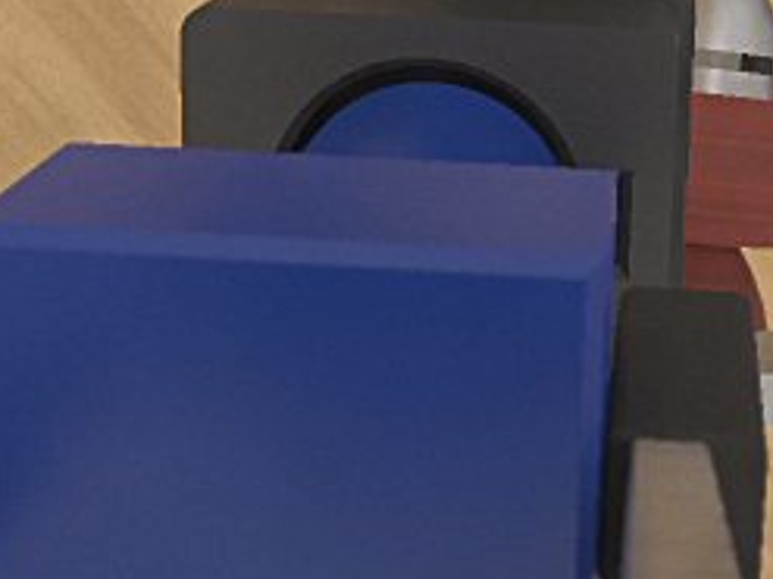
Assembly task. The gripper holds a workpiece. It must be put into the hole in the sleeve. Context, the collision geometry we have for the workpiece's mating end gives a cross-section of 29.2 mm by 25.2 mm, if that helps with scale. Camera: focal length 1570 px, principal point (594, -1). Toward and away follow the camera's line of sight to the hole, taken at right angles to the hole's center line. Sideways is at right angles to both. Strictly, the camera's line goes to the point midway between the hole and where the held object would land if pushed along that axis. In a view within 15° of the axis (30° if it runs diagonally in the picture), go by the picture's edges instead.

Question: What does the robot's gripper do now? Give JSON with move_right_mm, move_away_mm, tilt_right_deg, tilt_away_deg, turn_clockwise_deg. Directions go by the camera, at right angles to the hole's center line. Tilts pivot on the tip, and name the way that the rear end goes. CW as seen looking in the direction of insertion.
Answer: {"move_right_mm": -0.6, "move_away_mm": -0.1, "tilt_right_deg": 0, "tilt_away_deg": 0, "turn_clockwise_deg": 0}
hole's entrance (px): (424, 214)
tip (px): (429, 218)
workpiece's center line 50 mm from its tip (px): (296, 506)
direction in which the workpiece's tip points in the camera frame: [0.05, -0.20, 0.98]
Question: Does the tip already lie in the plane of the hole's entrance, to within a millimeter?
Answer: yes
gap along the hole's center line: 0.2 mm
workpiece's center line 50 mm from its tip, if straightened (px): (291, 504)
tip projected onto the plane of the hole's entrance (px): (430, 217)
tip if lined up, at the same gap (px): (424, 215)
